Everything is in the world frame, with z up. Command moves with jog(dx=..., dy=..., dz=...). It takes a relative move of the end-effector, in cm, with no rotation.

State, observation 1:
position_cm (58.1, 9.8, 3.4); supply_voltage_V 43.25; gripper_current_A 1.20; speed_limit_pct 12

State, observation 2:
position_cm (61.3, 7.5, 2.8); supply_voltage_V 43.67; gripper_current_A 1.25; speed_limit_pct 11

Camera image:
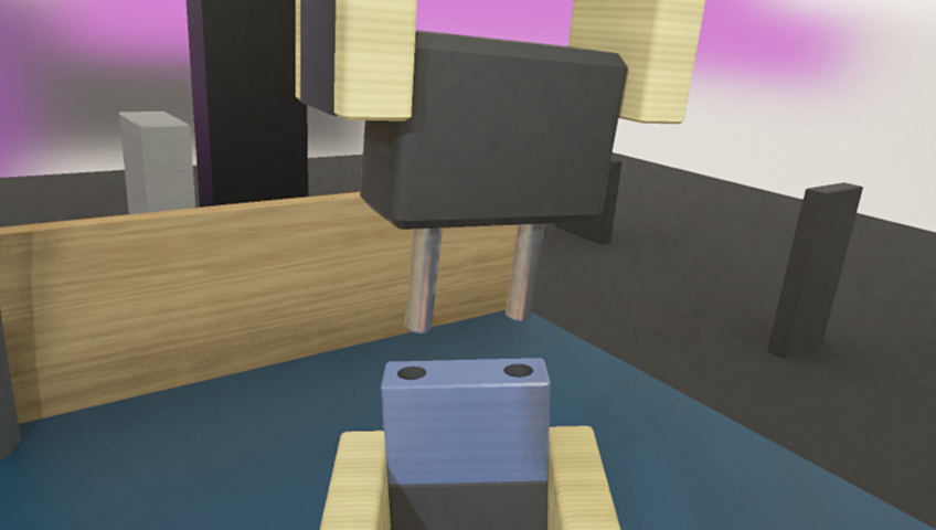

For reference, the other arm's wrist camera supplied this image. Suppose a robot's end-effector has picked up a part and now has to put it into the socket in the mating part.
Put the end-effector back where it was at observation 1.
jog(dx=-3.2, dy=2.3, dz=0.6)
